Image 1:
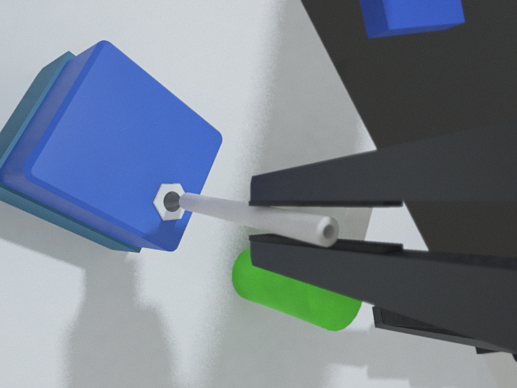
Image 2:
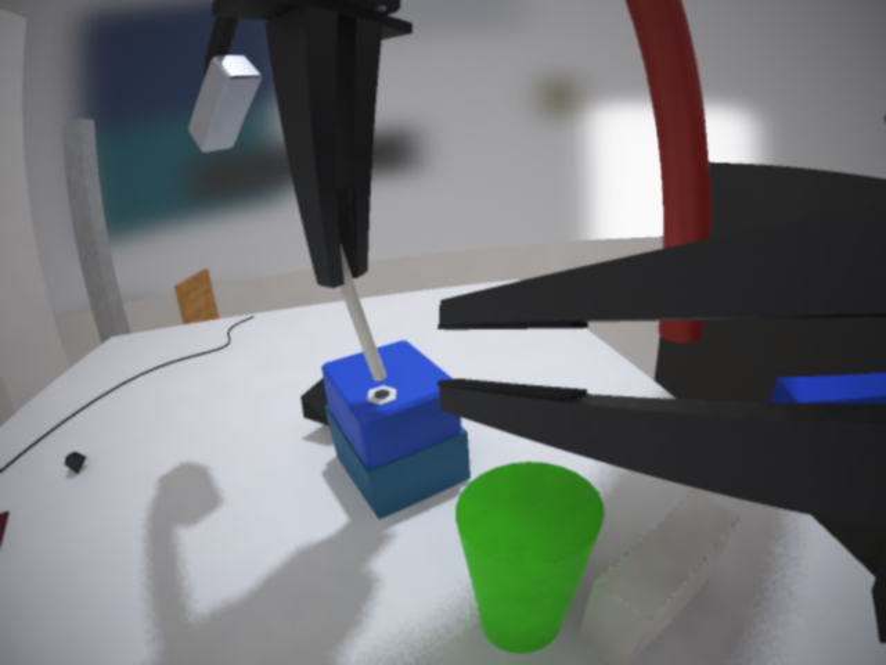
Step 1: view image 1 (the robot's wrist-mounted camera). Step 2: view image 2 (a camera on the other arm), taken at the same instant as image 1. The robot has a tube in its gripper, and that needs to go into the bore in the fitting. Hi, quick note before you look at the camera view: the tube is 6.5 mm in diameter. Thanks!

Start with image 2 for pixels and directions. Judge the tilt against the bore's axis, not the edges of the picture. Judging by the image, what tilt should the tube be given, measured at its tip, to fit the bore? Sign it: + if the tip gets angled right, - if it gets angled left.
-12°

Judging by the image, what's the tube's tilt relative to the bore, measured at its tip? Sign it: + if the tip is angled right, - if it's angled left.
12°

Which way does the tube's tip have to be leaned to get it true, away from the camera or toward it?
Away
